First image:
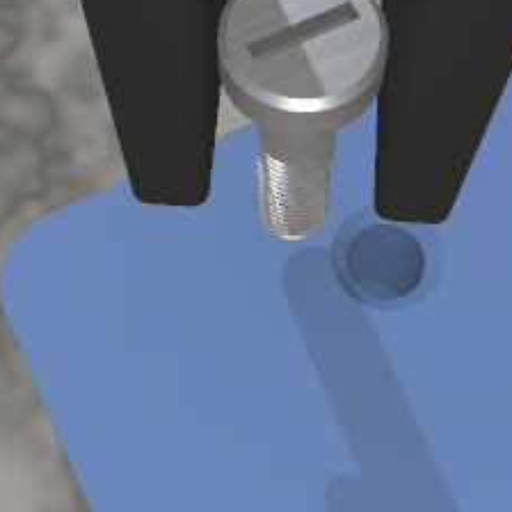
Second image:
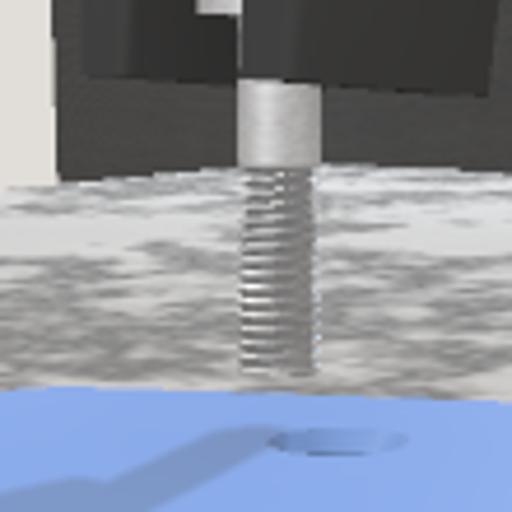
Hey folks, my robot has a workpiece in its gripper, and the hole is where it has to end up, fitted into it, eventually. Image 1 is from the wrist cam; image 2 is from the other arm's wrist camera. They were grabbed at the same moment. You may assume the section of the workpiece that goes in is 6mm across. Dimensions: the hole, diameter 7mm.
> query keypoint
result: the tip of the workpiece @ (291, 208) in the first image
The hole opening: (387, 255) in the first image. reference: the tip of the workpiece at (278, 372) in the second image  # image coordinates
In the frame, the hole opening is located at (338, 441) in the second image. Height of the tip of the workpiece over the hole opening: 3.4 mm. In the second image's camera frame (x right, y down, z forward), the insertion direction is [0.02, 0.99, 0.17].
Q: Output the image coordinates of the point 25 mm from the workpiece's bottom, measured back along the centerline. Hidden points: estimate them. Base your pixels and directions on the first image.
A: (301, 60)
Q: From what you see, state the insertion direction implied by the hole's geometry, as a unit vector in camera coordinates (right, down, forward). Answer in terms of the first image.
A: [-0.04, 0.45, 0.89]
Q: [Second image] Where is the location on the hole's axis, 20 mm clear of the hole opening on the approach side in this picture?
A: (334, 142)
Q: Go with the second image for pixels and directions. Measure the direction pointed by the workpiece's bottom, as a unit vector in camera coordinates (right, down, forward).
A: [-0.01, 0.99, 0.14]
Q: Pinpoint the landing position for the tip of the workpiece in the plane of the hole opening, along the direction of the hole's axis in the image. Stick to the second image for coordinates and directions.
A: (279, 420)
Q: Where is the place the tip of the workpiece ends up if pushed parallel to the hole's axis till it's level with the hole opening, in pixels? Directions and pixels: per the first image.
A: (290, 223)
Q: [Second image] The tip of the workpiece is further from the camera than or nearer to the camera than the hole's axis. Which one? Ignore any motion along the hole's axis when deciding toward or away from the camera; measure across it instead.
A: Further
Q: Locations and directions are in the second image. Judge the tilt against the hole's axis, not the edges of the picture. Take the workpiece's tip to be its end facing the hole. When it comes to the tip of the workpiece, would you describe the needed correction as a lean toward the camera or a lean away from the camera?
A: Away
